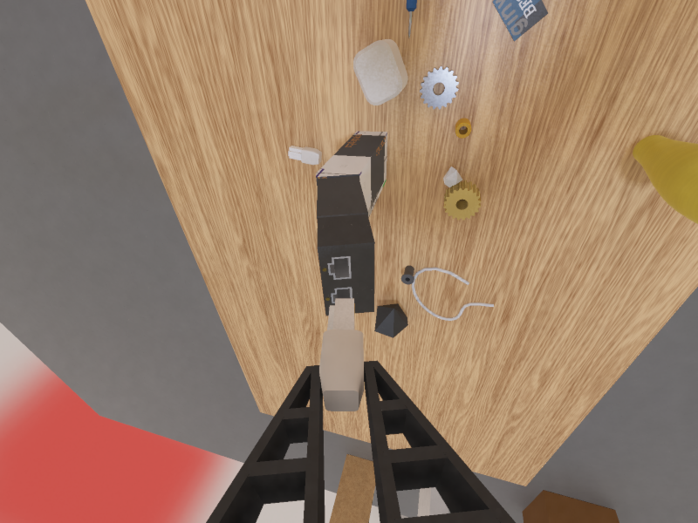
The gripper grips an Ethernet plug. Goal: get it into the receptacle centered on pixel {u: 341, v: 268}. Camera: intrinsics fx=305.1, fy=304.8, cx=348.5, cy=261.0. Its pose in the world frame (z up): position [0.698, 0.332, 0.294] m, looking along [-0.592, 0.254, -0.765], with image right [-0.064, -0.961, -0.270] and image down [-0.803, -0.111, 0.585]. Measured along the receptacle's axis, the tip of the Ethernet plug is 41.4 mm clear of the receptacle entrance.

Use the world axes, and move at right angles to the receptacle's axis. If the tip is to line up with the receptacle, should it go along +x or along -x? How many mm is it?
-x, 13 mm
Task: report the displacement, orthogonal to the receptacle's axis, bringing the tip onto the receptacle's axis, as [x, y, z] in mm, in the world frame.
[-13.2, 0.1, -0.1]
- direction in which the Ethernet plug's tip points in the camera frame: [0.02, -0.61, 0.79]
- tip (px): (345, 309)
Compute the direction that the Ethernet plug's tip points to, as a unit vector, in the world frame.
[0.02, 0.25, -0.97]
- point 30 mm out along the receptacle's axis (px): (345, 312)
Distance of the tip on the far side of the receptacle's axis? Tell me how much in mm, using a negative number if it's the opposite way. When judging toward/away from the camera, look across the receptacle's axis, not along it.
-13
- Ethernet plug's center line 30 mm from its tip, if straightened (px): (352, 386)
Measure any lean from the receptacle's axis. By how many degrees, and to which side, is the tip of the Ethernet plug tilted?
6° to the right
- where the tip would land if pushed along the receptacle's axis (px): (339, 246)
